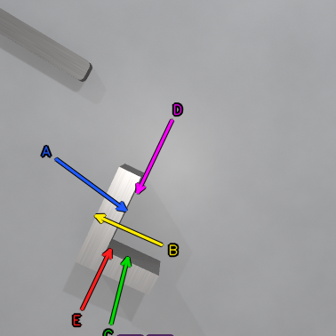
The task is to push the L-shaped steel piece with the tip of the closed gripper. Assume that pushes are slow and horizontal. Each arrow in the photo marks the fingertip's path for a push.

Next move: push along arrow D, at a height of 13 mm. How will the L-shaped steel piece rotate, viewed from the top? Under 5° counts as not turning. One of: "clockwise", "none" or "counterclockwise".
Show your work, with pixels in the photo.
The push goes from [171, 120] to [137, 192].
In the photo, it goes mostly down.
The center of mass is at [117, 233].
The push's line passes through the center of mass.
Pushing down, through the center of mass, slides it with almost no turn.
Answer: none
